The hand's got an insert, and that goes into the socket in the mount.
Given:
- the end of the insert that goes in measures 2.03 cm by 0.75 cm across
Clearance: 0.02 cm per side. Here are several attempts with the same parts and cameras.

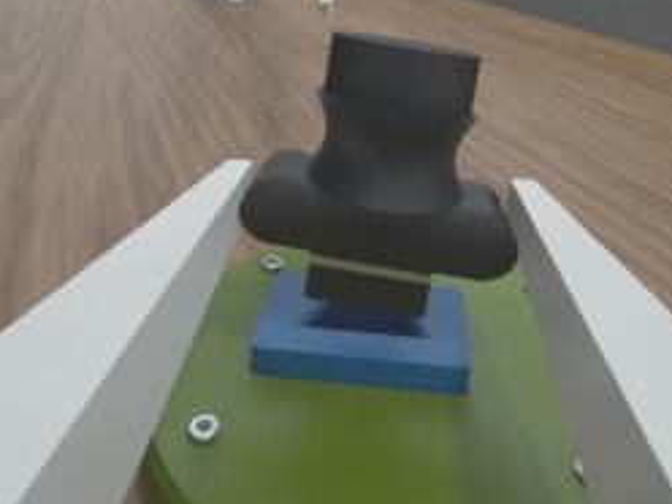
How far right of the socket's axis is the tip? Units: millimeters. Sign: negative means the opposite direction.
-0.1
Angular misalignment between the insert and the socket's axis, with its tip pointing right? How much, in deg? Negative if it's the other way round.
-6
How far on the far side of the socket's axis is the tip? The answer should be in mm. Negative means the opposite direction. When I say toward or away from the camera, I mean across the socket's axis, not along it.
-4.9
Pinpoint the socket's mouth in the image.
(364, 314)
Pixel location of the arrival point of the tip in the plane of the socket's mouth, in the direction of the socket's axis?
(362, 332)
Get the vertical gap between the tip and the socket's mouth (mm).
6.6 mm

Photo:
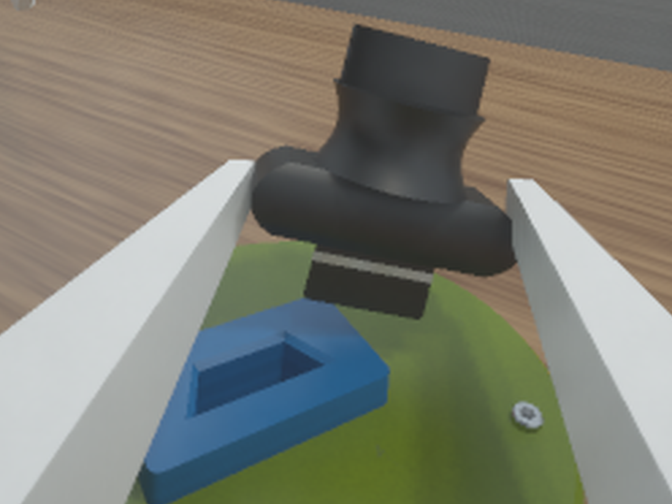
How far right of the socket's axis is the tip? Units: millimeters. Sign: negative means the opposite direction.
16.1
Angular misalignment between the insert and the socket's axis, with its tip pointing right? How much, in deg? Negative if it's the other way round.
-11
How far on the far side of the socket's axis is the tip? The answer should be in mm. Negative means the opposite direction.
9.8
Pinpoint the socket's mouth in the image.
(253, 366)
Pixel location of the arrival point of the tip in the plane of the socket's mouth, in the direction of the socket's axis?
(357, 326)
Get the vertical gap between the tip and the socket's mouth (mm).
4.9 mm
